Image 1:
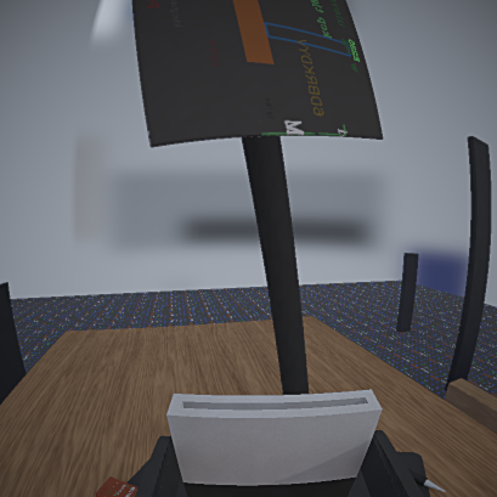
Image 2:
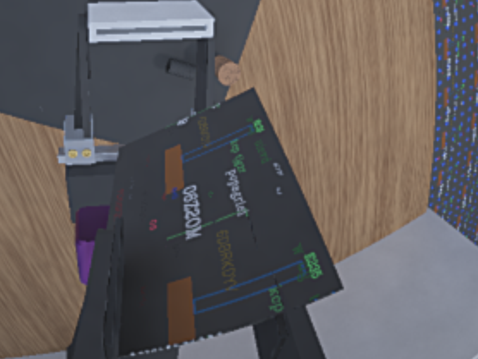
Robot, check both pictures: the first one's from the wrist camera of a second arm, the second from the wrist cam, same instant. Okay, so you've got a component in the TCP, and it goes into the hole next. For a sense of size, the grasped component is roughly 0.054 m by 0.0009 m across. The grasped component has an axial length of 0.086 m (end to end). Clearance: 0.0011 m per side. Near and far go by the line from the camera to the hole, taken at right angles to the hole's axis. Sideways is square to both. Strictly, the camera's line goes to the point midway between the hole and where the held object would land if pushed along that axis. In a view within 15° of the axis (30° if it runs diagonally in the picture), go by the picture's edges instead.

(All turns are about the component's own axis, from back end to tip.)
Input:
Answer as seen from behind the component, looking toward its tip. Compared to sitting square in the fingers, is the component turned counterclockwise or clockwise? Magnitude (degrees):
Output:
counterclockwise, 29 deg
